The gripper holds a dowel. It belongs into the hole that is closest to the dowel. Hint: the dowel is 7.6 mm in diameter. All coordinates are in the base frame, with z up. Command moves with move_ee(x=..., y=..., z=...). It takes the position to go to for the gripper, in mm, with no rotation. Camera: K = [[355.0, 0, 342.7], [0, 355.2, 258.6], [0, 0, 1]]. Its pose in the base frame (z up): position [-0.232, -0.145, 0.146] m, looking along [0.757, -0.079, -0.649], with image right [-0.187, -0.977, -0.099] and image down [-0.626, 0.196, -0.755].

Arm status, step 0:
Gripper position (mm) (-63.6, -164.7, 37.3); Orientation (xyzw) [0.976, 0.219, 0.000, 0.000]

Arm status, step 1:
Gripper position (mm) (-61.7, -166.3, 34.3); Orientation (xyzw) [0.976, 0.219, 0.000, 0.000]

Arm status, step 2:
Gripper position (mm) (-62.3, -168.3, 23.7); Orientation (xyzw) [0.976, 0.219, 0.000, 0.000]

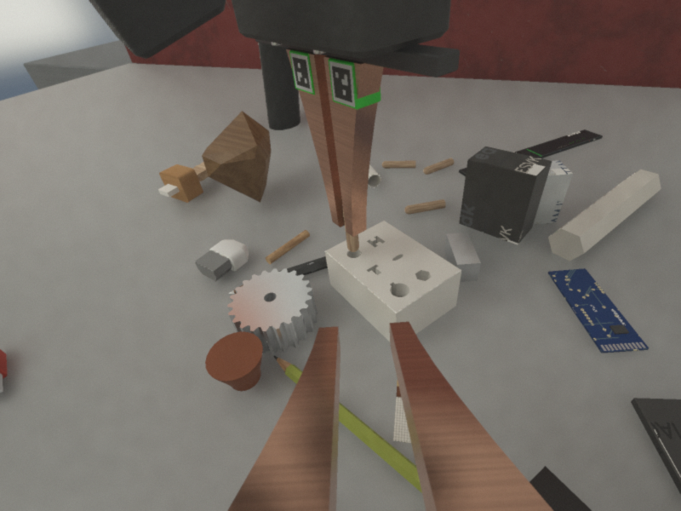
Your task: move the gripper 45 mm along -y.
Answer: move_ee(x=-62.3, y=-213.3, z=23.7)
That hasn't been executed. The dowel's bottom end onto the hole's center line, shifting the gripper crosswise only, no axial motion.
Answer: move_ee(x=-62.3, y=-168.3, z=23.7)
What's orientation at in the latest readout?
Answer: [0.976, 0.219, 0.000, 0.000]
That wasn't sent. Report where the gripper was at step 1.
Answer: (-61.7, -166.3, 34.3)
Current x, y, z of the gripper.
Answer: (-62.3, -168.3, 23.7)
